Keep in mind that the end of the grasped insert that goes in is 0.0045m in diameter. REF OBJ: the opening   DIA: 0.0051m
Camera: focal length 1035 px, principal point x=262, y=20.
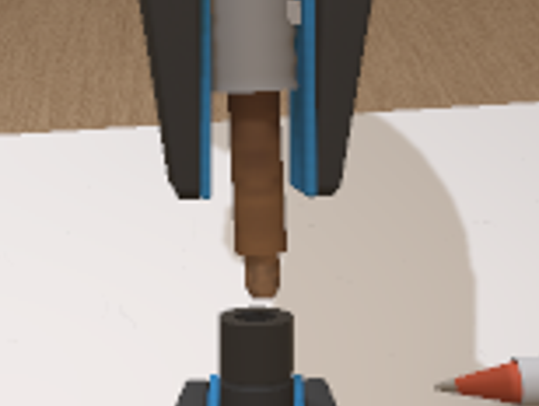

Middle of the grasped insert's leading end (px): x=263, y=296
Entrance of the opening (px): x=255, y=316
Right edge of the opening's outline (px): x=276, y=316
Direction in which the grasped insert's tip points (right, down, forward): [0.05, 1.00, -0.03]
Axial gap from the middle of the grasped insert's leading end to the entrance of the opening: 2 mm
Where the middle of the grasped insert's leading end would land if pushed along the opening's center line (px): x=263, y=312
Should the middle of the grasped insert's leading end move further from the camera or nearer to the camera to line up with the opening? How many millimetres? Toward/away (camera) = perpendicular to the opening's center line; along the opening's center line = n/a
Nearer, 2 mm
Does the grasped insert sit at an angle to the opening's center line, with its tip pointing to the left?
No
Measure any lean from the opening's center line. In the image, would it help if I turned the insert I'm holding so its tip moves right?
No
